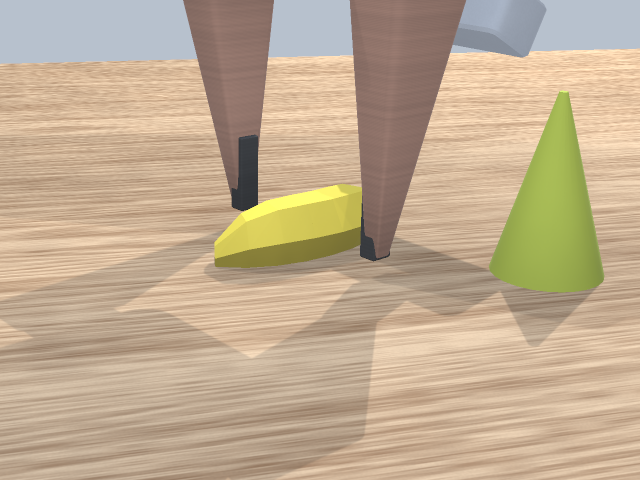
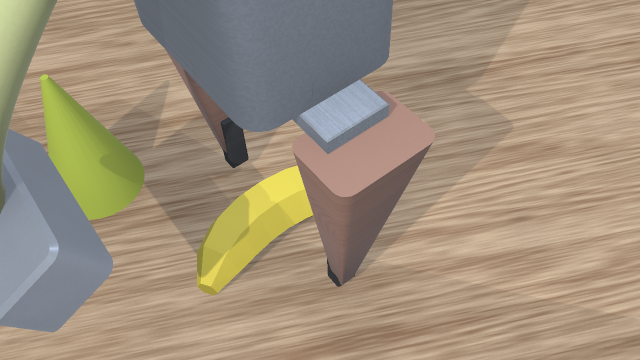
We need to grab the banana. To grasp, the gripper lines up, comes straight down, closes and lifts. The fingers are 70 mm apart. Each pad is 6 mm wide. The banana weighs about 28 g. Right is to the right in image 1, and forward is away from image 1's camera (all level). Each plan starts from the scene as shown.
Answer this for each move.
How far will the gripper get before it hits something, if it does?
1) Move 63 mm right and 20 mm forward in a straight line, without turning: About 45 mm
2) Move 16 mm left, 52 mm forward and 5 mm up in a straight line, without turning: About 19 mm
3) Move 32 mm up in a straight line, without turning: All the way
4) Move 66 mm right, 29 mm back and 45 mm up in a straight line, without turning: All the way
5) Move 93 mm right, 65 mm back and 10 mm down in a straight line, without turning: About 28 mm
